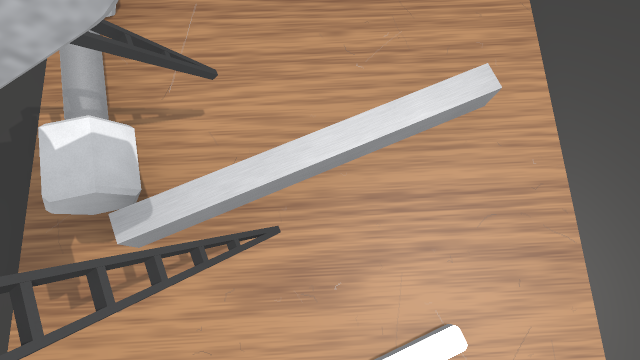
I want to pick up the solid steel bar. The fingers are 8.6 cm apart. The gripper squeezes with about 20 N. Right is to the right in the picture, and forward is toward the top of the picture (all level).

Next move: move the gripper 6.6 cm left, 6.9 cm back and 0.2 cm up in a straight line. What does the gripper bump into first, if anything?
Nothing
